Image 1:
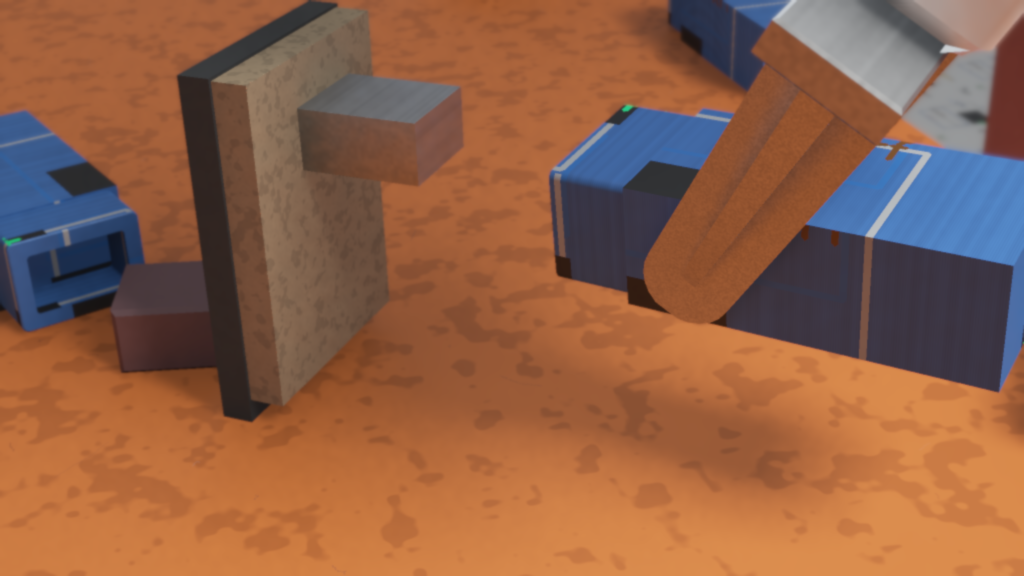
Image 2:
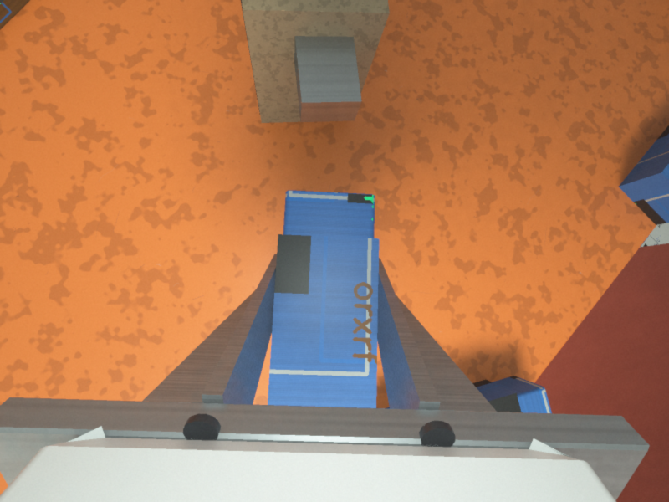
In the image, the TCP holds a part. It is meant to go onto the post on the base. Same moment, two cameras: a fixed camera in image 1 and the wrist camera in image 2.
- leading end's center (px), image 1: (591, 188)
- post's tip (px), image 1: (440, 135)
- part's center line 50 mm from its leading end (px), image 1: (868, 244)
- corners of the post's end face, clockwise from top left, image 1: (414, 123), (461, 86), (463, 146), (418, 186)
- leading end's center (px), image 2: (329, 201)
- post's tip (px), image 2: (329, 112)
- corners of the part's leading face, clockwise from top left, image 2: (285, 189), (375, 194), (366, 211), (291, 207)
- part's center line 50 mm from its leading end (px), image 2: (323, 349)
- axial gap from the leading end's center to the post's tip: 30 mm
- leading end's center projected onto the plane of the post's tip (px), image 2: (321, 120)
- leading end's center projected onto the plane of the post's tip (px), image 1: (435, 167)
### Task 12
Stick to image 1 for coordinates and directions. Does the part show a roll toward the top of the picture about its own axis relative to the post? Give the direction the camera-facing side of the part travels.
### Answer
no
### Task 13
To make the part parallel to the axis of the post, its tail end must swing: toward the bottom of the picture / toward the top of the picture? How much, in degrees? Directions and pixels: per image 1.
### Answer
up, 3°
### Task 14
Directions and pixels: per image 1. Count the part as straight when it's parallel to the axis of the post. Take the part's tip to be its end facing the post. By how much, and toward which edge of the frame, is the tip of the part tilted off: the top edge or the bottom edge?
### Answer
3° toward the top edge
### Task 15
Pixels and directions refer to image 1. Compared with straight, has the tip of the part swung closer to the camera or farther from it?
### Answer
farther
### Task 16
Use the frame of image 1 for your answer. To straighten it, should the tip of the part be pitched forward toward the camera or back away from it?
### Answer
The tip should be pitched forward toward the camera.
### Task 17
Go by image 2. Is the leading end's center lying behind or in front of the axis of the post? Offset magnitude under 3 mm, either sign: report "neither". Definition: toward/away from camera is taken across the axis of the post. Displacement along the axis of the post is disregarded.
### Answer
behind
